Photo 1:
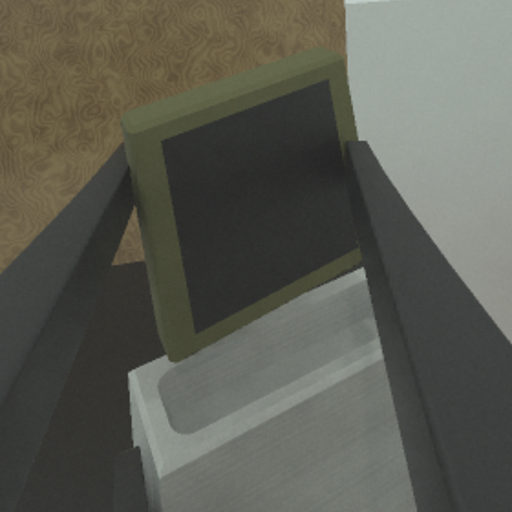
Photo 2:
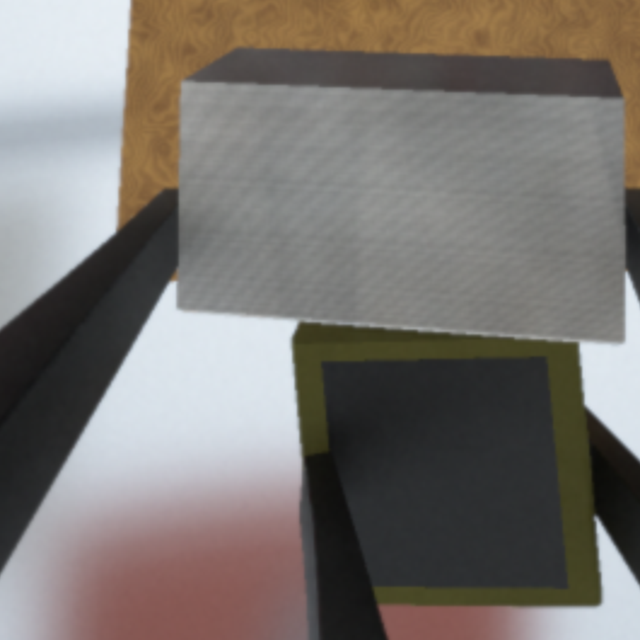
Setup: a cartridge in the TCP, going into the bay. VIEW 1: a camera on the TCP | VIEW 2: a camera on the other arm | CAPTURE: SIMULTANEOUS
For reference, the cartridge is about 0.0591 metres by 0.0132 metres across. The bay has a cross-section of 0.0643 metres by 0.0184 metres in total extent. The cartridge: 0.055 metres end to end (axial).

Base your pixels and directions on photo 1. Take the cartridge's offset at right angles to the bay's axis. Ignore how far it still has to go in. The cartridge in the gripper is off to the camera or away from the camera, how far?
Away from the camera, 7.3 mm.
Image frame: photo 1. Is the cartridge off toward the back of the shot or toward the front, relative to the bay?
Toward the back
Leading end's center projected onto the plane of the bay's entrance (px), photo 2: (434, 273)
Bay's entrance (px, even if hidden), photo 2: (429, 294)
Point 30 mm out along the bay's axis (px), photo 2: (428, 450)
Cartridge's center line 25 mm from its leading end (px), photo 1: (257, 197)
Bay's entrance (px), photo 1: (291, 345)
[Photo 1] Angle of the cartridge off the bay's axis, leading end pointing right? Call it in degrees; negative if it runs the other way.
5.9
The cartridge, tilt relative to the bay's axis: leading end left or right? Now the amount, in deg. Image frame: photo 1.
5.9° right
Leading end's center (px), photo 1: (274, 292)
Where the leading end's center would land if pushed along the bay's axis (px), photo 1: (277, 324)
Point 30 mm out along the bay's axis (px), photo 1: (282, 223)
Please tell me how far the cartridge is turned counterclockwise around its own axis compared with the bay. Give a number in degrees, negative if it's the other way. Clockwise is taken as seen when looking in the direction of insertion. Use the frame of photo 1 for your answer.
-0.5
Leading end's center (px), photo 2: (433, 313)
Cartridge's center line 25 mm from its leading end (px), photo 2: (444, 433)
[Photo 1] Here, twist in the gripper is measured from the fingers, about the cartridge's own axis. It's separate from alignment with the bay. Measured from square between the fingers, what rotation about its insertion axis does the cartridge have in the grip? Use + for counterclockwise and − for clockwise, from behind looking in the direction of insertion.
25.9°
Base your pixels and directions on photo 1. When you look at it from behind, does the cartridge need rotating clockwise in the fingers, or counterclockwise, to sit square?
clockwise
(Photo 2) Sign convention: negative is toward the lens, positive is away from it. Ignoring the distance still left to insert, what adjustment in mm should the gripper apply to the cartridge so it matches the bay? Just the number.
-7.9
